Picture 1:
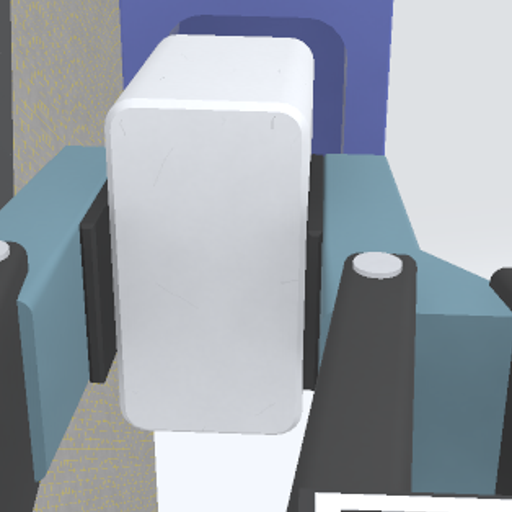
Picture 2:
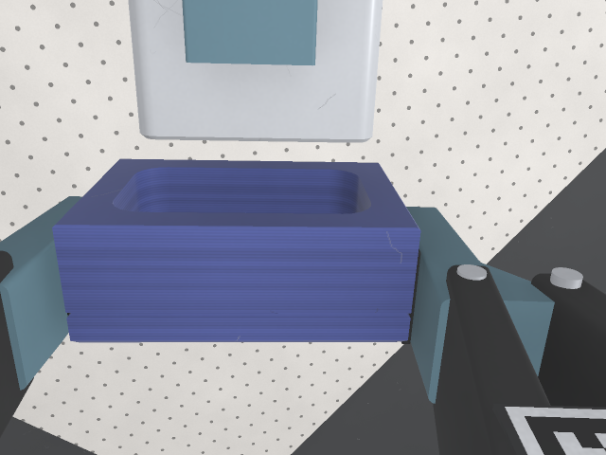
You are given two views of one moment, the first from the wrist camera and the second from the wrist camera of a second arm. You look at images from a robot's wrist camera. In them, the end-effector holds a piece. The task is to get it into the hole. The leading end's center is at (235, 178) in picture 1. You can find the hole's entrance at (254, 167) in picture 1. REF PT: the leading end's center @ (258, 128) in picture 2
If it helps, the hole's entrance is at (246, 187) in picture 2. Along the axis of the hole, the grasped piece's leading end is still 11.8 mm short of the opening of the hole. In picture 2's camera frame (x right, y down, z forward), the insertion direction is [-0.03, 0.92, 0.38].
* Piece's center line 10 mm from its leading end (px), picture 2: (258, 77)

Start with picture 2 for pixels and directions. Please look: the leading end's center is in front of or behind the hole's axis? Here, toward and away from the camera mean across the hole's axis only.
Behind

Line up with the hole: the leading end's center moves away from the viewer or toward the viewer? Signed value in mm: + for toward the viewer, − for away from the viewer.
2
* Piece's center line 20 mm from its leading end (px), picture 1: (220, 232)
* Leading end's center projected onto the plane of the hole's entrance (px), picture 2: (259, 184)
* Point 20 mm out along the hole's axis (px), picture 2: (244, 88)

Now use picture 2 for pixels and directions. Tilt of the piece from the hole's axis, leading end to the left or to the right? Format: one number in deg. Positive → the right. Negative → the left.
0
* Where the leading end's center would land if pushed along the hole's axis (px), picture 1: (241, 152)
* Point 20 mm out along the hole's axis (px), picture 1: (244, 215)

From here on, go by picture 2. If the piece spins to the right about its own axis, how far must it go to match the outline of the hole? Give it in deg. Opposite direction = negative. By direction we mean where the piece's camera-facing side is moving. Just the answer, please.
0
